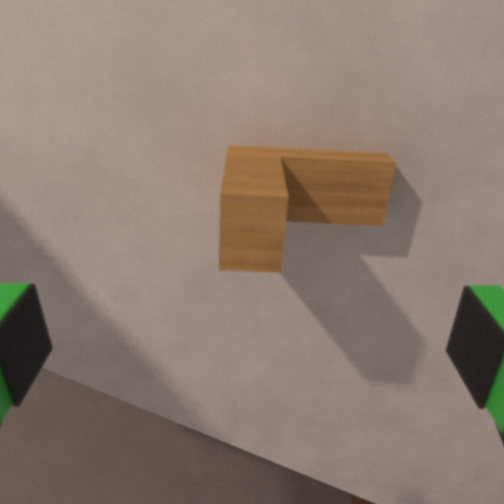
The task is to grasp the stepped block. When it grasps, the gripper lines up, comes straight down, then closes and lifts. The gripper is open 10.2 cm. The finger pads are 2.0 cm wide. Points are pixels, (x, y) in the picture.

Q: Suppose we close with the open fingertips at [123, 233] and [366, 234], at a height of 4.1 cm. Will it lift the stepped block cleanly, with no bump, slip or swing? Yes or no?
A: Yes
